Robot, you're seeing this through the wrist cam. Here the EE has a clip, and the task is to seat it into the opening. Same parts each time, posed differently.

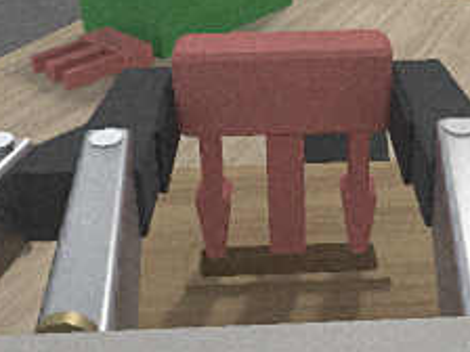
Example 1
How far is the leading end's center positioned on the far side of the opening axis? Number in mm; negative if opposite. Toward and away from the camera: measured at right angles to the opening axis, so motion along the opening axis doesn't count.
0.0
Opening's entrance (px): (288, 258)
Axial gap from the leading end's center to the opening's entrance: 3.9 mm

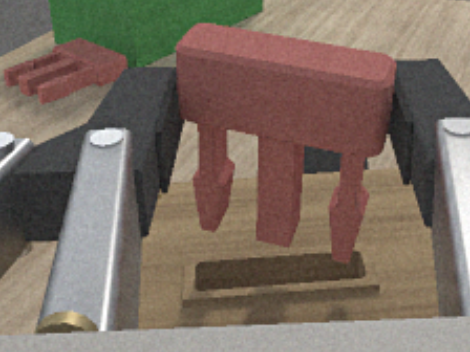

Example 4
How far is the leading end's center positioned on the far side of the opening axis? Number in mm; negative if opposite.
0.0
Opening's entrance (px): (280, 269)
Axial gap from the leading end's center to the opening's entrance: 9.2 mm

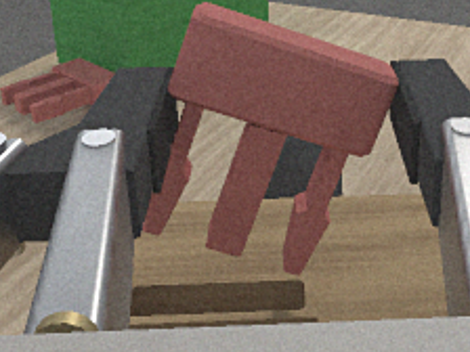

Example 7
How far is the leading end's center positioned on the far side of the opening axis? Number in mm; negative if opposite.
-1.2
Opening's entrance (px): (216, 297)
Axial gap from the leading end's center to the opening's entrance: 13.1 mm

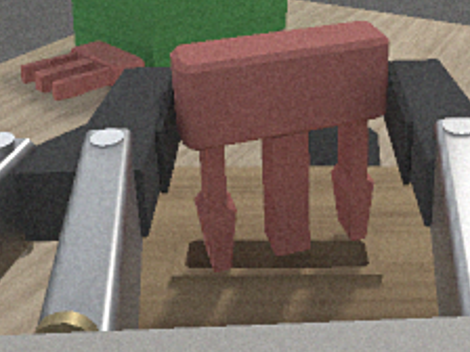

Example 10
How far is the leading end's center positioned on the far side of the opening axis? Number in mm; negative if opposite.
2.0
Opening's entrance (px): (277, 253)
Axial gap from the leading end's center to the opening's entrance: 1.1 mm

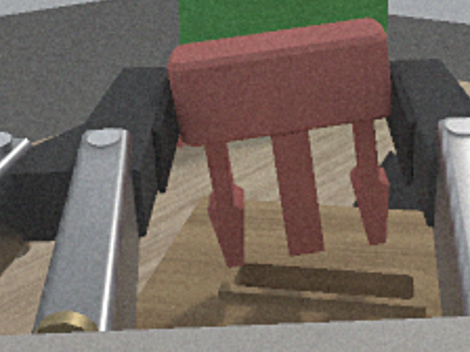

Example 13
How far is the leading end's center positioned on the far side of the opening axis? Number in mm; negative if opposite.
0.5
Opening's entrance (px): (324, 280)
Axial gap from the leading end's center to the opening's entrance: 7.4 mm

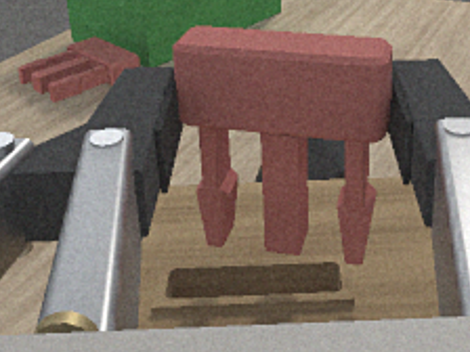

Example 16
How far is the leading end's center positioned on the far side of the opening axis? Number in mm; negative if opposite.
-0.7
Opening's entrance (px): (254, 279)
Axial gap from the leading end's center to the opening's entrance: 8.9 mm

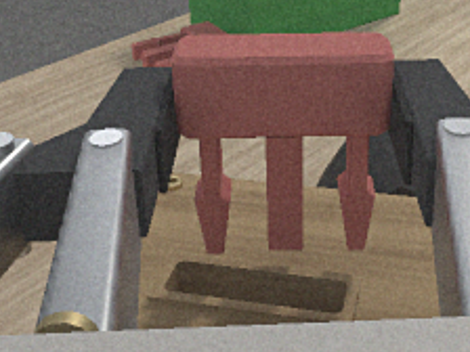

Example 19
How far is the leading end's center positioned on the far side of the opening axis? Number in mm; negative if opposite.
6.0
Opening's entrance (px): (255, 285)
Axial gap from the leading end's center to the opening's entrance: 5.8 mm

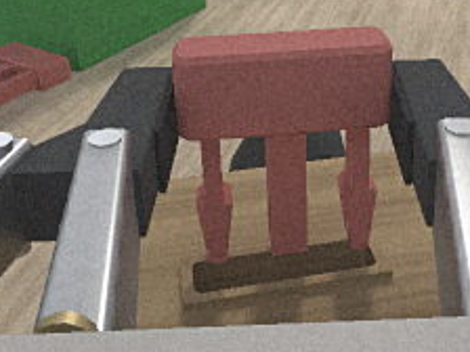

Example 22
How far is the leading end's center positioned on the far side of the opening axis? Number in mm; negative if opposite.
3.7
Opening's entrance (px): (284, 263)
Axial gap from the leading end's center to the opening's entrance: 2.1 mm
